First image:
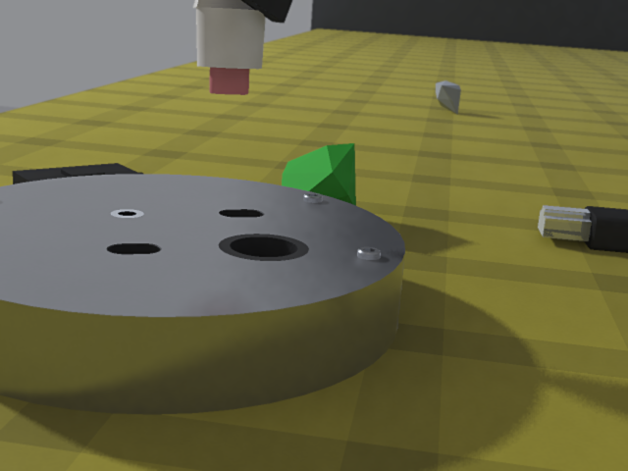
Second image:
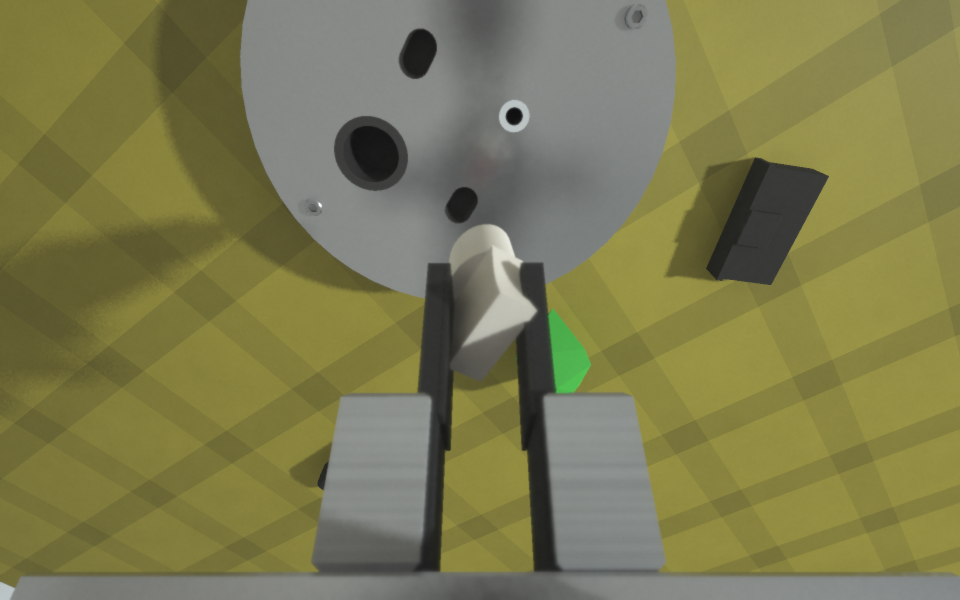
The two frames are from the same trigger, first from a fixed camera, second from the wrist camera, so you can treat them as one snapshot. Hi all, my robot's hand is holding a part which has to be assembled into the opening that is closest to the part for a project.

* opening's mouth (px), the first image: [241, 213]
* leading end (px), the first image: [229, 93]
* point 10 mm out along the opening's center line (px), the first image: [243, 175]
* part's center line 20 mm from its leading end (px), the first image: [231, 12]
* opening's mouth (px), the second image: [461, 205]
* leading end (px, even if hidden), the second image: [478, 243]
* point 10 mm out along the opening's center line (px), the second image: [459, 217]
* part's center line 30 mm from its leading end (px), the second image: [487, 314]
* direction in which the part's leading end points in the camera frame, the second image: [-0.06, -0.54, 0.84]
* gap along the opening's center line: 30.2 mm
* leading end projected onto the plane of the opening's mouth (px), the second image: [478, 201]
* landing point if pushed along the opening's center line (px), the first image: [224, 209]
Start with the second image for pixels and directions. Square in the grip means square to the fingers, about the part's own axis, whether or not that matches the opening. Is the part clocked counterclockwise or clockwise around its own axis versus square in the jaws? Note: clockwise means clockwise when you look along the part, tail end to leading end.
clockwise
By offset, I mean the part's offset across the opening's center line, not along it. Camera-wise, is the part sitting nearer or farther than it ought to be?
nearer
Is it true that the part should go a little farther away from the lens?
Yes
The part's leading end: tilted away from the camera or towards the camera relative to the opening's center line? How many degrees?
towards, 2 deg
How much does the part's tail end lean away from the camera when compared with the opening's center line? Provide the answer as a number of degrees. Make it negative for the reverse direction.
2
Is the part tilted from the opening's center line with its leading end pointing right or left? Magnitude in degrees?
left, 4 deg
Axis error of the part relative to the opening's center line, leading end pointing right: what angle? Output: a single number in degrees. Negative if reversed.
-4
